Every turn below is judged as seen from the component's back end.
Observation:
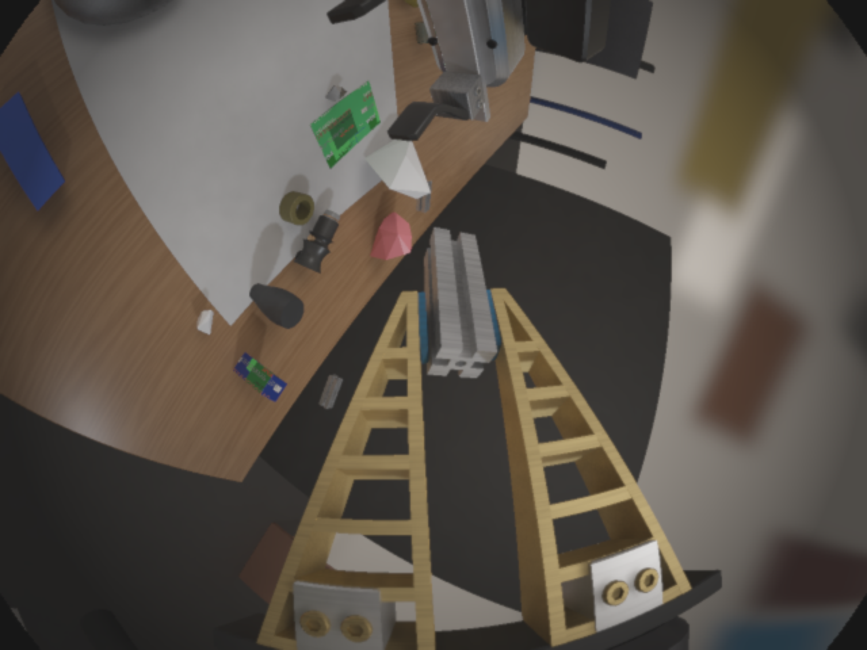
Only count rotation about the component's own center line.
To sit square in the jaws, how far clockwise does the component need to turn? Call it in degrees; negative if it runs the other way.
-14
